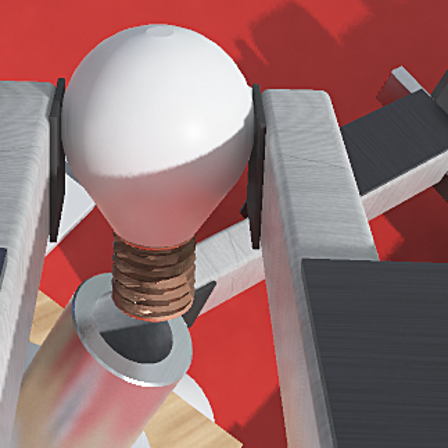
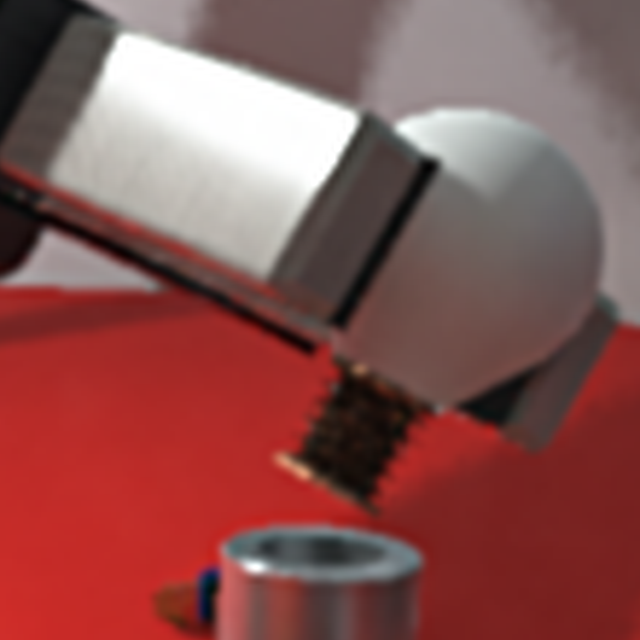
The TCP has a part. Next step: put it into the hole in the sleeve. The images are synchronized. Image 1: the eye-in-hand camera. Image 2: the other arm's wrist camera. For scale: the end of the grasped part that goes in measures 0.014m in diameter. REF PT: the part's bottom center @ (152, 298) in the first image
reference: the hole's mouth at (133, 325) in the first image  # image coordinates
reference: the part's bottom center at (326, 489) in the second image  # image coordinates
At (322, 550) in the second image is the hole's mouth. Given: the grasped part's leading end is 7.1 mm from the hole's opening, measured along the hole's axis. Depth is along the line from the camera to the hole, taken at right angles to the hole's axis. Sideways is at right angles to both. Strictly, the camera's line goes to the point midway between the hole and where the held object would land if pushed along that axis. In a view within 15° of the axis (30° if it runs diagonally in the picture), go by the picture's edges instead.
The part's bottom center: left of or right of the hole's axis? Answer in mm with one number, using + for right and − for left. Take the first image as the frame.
0

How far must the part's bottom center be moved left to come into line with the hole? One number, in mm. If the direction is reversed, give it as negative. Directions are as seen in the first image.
0

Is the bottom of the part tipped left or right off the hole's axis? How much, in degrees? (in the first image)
27.5 degrees right

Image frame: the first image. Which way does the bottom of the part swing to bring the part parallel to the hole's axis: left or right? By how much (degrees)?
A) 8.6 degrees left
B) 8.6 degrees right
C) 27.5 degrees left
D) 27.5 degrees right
C

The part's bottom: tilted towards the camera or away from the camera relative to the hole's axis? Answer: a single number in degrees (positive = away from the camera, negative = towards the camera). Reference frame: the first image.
-1.2

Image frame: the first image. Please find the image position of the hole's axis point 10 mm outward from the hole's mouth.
(160, 286)

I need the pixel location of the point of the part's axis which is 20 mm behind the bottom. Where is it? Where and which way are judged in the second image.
(413, 336)

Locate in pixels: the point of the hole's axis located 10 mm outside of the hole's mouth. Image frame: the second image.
(328, 464)

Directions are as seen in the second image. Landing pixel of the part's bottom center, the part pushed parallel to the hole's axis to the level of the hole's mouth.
(322, 550)

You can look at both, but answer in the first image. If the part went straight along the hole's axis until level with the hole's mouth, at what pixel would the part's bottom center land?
(134, 326)

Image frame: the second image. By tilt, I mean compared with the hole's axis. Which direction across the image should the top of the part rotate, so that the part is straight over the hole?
Left

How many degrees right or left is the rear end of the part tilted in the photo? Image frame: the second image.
25.2° right.
